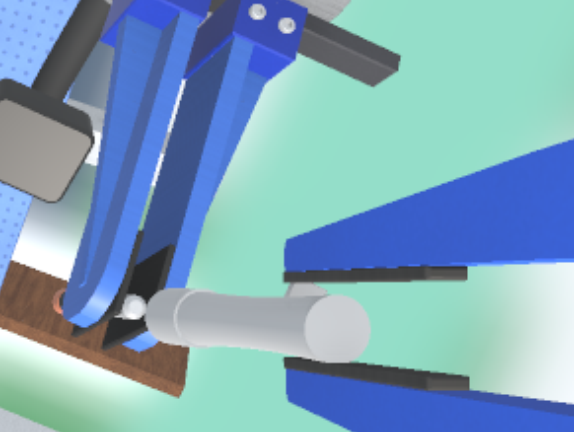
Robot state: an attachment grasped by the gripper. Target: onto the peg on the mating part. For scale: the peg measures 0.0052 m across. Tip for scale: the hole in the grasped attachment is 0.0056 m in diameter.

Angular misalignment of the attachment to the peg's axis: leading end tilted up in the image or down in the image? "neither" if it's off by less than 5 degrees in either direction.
neither
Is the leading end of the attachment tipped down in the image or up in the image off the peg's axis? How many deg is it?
0 degrees
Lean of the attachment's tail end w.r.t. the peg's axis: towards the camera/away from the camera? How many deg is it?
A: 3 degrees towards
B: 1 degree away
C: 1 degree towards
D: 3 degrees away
D
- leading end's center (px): (171, 315)
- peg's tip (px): (136, 307)
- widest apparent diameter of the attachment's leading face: 56 px
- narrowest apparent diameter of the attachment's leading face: 53 px
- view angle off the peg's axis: 20 degrees
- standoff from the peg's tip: 0.0178 m
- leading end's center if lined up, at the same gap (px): (168, 309)
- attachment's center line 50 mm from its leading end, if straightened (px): (307, 328)
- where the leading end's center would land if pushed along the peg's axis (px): (138, 312)
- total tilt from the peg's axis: 3 degrees
